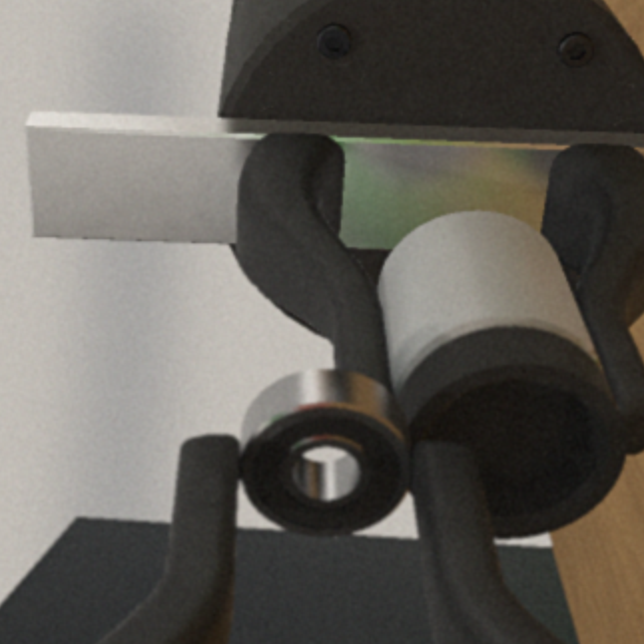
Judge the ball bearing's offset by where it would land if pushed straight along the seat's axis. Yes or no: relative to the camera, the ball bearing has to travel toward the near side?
No

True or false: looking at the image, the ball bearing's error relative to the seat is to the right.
False

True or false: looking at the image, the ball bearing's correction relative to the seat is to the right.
True

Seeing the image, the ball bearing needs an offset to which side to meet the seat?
The right
